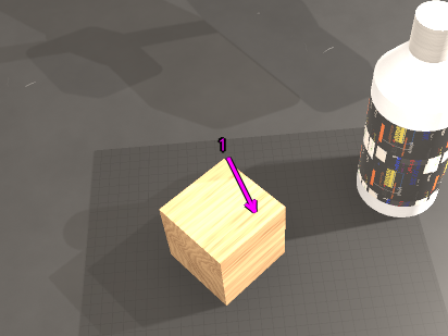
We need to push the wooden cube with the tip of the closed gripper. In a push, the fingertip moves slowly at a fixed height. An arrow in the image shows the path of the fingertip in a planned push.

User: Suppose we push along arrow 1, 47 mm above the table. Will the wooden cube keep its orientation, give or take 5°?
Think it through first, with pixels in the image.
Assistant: The push goes from (228, 158) to (254, 210).
In the image, it goes mostly down.
The center of mass is at (225, 231). Projected to the push's height, it's at (223, 219).
The push's line passes right of the center of mass.
Pushing down, right of the center of mass, turns it clockwise.
Answer: No.
